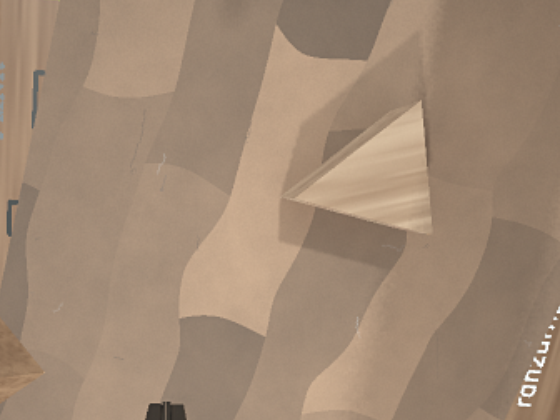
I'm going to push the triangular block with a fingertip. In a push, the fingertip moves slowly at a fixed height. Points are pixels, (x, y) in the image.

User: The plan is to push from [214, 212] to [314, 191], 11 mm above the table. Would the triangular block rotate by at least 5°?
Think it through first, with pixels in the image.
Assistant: In the image, it goes mostly right.
The center of mass is at [369, 180].
The push's line passes through the center of mass.
Pushing right, through the center of mass, slides it with almost no turn.
Answer: No
